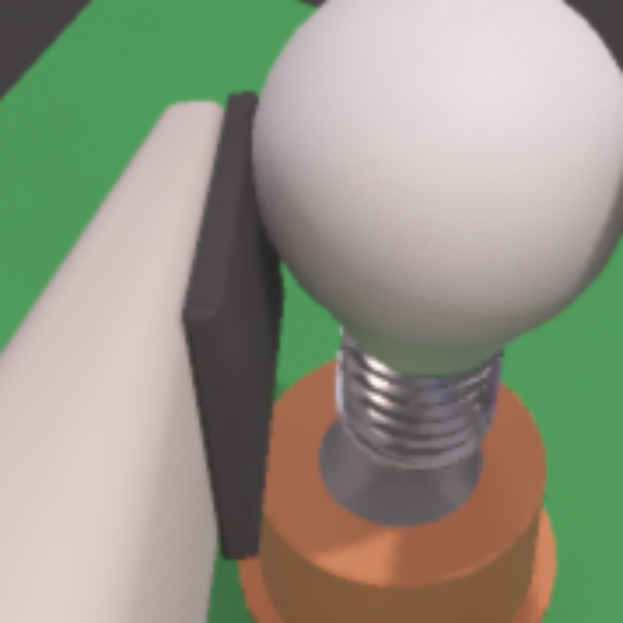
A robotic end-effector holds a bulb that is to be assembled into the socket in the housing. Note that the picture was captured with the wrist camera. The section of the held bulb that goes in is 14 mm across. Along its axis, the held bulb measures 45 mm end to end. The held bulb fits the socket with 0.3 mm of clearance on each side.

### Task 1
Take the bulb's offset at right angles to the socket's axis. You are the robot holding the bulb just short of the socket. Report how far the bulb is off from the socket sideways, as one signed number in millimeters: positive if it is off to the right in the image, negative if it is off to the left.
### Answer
+1.0 mm

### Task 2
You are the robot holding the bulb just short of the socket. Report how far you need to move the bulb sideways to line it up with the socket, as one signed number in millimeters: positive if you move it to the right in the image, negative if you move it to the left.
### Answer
-1.0 mm

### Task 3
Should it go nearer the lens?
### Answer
Yes

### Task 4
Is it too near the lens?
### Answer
No

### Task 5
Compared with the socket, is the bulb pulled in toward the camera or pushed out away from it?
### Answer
Pushed out

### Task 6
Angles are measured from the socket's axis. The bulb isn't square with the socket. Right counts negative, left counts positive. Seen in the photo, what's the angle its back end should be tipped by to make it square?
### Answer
3°

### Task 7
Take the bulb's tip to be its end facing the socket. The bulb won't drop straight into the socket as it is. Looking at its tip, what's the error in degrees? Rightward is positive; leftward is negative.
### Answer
-3°

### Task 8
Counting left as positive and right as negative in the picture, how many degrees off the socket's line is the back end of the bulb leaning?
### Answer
-3°
